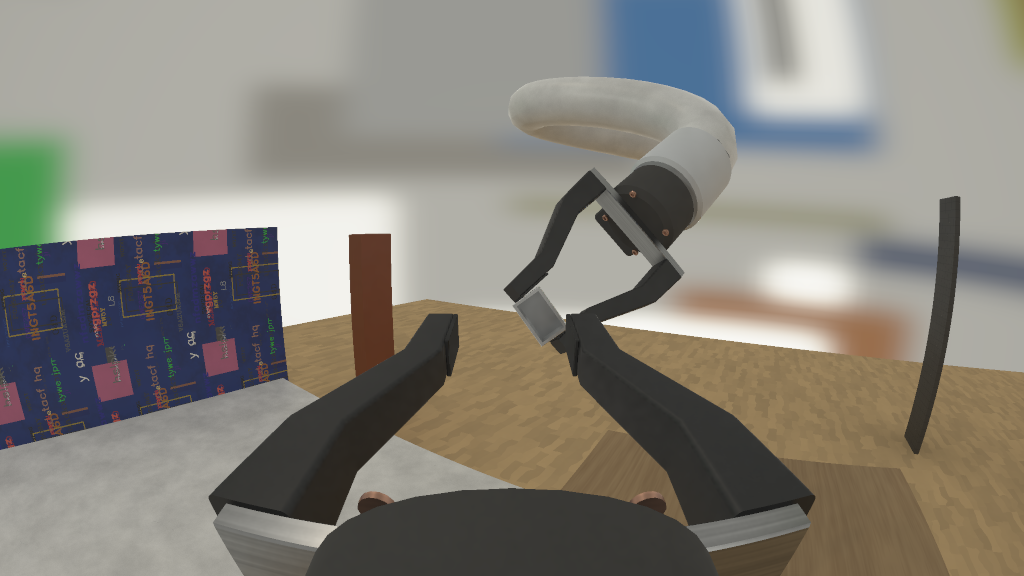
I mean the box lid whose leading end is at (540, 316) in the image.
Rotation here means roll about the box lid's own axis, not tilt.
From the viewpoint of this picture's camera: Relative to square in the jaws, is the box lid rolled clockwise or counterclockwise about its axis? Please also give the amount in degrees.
Clockwise, 6 deg

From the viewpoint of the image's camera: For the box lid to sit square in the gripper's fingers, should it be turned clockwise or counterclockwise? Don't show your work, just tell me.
Counterclockwise

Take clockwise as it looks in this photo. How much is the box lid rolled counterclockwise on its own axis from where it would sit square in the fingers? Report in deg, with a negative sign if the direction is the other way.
-6

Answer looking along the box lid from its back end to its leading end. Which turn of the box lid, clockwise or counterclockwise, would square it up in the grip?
Clockwise
